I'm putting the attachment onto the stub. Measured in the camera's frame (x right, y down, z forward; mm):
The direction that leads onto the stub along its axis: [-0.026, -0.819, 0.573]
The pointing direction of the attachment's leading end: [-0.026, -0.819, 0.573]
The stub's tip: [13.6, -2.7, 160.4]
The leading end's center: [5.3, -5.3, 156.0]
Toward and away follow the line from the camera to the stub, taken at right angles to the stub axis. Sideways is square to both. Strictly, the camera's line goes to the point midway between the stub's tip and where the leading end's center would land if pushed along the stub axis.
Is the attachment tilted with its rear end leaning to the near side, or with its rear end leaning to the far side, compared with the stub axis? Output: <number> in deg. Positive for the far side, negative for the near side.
0

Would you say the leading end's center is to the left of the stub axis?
Yes

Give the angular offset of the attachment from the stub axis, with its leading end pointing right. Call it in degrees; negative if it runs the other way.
0

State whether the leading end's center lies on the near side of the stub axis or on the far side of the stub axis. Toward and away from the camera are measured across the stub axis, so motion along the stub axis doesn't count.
Near side
